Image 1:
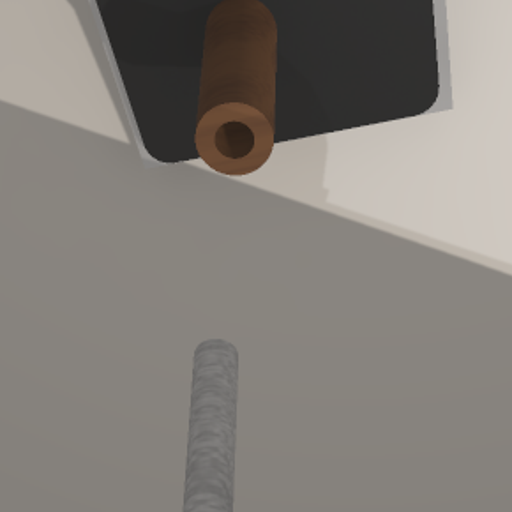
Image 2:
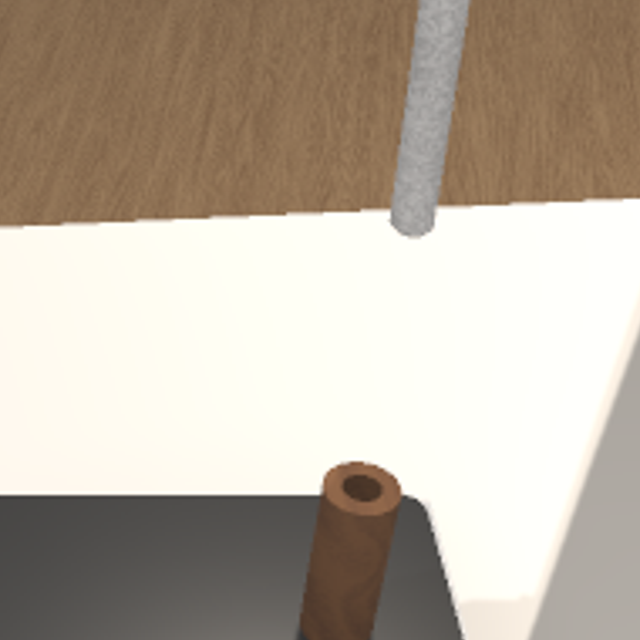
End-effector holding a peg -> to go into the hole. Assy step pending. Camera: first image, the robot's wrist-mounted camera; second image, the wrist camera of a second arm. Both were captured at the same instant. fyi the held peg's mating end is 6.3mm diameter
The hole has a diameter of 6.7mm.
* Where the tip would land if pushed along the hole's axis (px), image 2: [361, 490]
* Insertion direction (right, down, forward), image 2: [-0.22, 0.72, 0.65]
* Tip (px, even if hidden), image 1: [216, 352]
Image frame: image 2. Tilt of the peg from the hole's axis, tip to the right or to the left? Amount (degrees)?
2° right
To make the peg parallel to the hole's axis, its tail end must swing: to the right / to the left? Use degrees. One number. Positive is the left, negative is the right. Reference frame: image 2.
-2
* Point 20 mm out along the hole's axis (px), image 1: [229, 216]
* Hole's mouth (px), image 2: [362, 488]
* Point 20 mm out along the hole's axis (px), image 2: [380, 393]
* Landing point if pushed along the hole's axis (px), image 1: [230, 139]
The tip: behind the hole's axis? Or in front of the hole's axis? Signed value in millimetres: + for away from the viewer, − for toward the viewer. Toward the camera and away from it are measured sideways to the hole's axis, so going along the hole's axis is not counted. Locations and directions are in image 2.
-1
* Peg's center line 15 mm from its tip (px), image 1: [212, 428]
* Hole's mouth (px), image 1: [234, 140]
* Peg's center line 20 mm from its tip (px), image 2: [430, 99]
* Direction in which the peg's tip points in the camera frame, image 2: [-0.19, 0.74, 0.65]
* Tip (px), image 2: [411, 228]
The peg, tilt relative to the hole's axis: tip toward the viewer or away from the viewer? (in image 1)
Away
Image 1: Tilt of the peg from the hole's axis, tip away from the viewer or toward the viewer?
Away
